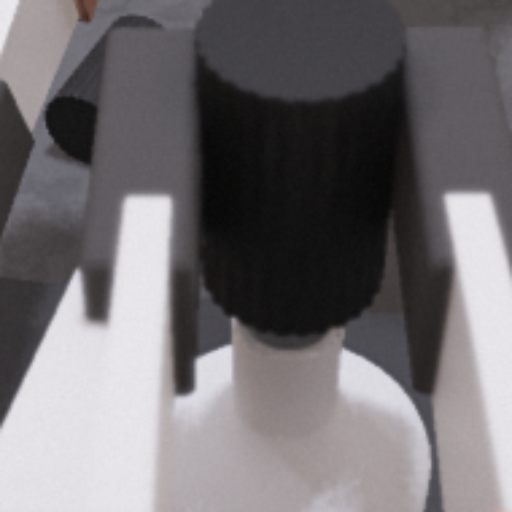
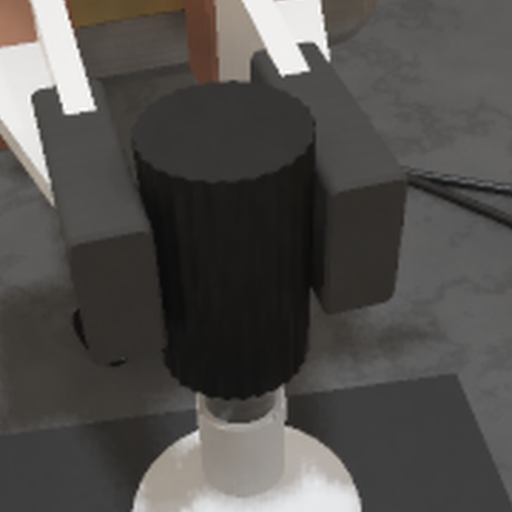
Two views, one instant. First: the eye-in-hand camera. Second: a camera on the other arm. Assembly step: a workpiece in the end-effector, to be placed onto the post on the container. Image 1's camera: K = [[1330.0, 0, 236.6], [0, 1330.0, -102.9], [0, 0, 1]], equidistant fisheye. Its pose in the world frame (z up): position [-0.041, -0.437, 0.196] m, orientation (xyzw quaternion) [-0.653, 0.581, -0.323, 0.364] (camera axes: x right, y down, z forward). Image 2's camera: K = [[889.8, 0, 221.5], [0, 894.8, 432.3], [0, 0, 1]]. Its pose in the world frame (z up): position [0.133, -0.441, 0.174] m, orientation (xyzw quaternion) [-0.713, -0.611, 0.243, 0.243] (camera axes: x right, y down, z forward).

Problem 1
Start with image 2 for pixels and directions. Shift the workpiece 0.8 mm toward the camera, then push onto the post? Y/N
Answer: Yes. It's already straight, so go ahead.
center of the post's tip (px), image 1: [288, 315]
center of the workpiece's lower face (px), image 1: [292, 267]
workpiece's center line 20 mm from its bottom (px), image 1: [298, 123]
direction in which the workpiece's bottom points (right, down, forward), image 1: [0.00, 0.85, 0.53]
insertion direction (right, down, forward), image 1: [0.00, 0.85, 0.53]
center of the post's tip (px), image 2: [240, 395]
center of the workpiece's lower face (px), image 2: [234, 345]
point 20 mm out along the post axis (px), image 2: [234, 280]
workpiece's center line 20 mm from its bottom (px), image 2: [228, 215]
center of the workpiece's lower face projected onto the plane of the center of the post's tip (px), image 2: [237, 391]
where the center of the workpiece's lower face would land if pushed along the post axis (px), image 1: [290, 321]
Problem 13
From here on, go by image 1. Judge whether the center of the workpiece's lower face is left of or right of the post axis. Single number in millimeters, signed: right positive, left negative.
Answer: 0.2
